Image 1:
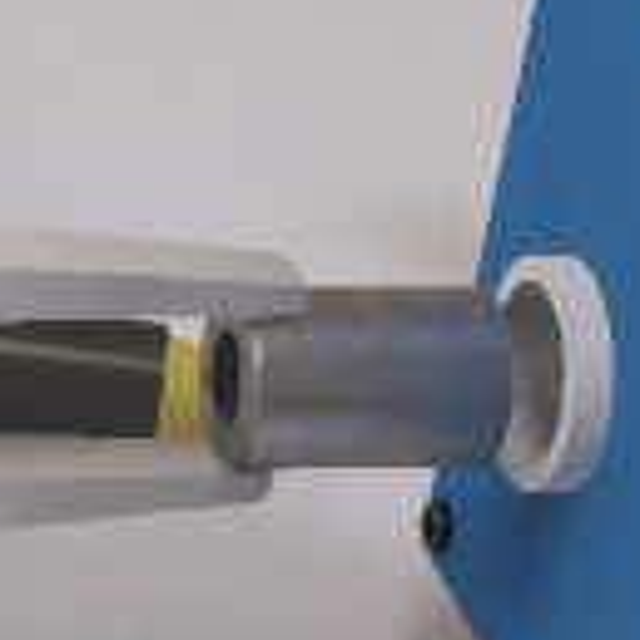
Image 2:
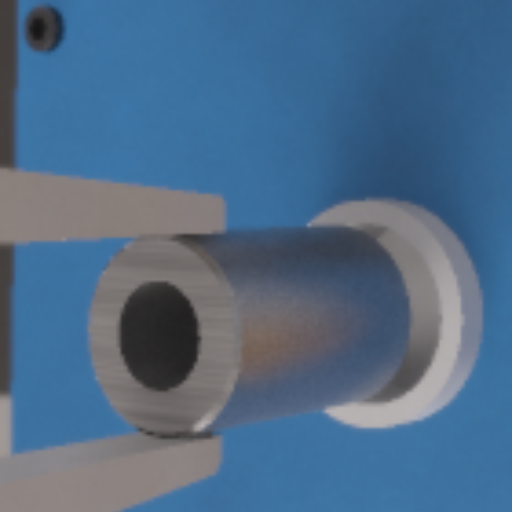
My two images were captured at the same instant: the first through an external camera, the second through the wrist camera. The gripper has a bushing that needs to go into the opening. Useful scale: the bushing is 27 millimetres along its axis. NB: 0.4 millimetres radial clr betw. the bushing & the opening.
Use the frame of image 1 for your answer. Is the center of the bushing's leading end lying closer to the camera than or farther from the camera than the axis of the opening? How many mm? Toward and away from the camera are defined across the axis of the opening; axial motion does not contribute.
Farther, 0.1 mm

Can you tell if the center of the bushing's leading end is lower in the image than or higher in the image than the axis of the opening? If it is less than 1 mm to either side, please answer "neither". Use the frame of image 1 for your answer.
neither
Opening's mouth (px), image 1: (528, 374)
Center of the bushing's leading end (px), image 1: (479, 376)
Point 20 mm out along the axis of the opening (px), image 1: (344, 374)
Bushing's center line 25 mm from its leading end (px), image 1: (248, 377)
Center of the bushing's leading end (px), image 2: (336, 314)
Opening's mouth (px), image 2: (365, 313)
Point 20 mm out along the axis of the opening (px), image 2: (247, 328)
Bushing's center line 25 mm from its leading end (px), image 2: (176, 333)
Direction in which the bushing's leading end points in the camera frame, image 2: [0.55, 0.01, 0.83]
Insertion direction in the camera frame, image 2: [0.55, 0.01, 0.83]
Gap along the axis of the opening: 5.2 mm
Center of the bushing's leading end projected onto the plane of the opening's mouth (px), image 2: (365, 310)
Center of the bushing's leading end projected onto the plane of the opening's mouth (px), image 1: (527, 376)
